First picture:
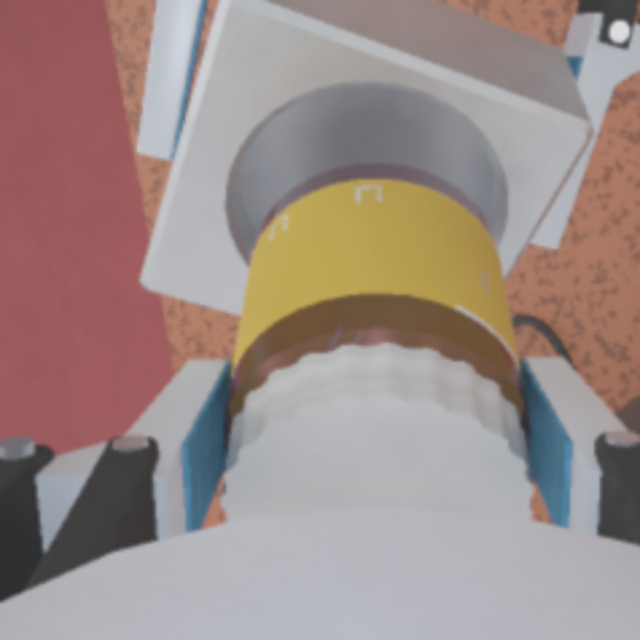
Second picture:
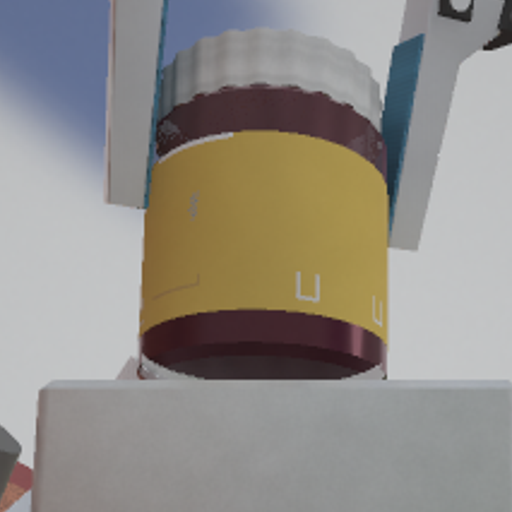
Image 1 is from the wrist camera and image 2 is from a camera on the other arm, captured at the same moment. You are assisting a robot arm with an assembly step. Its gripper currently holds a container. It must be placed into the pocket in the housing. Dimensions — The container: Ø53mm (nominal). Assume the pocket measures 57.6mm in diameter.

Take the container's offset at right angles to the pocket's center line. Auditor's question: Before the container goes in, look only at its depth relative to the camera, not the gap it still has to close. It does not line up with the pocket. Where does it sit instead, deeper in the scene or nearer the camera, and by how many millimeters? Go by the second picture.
Deeper in the scene, 7 mm

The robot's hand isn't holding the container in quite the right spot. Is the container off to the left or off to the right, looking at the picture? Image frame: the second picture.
It's off to the left.

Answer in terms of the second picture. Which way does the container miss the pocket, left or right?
left

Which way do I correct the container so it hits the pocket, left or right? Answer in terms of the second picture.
right
